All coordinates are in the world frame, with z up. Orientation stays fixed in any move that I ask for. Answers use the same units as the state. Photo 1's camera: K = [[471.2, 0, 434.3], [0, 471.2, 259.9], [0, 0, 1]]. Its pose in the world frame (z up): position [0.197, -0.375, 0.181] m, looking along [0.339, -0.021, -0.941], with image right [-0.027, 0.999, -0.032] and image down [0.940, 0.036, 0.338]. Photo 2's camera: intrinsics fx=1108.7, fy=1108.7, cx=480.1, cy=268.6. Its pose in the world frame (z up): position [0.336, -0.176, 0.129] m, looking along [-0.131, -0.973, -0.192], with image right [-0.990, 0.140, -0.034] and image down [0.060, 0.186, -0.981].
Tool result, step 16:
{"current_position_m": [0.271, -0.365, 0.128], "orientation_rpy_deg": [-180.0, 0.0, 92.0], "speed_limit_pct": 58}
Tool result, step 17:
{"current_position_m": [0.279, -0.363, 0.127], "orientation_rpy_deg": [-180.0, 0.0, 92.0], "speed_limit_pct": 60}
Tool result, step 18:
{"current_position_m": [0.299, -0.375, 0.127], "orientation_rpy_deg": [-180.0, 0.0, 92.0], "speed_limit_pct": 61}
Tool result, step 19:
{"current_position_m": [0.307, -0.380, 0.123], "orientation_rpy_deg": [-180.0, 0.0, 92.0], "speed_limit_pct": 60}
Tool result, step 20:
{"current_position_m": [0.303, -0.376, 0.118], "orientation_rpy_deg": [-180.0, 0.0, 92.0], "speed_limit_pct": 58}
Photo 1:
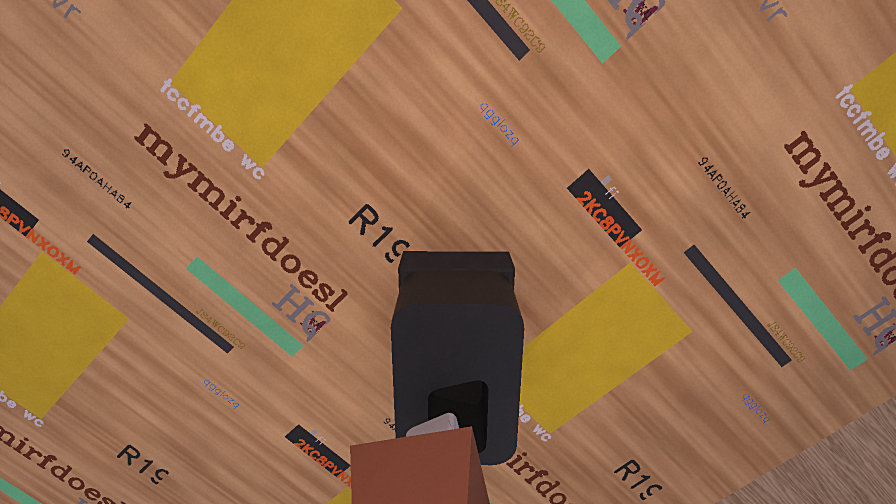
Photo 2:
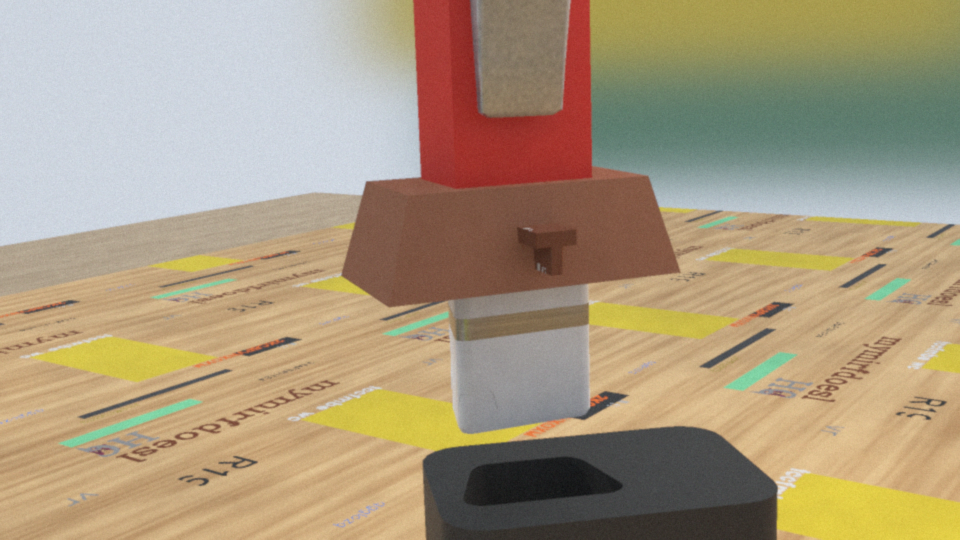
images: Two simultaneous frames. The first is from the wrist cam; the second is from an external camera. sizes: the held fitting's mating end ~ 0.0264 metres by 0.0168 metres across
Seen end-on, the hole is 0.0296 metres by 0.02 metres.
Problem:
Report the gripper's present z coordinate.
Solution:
0.118 m
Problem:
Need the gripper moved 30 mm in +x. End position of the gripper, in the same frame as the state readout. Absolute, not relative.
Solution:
[0.333, -0.376, 0.118]
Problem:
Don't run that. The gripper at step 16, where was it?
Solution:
[0.271, -0.365, 0.128]
